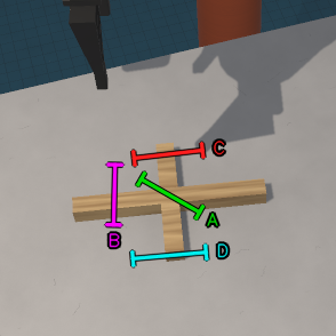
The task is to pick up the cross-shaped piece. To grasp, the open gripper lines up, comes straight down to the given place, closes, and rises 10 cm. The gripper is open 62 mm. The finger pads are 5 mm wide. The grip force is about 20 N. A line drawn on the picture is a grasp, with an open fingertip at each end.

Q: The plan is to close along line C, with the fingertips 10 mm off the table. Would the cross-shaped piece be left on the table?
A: No
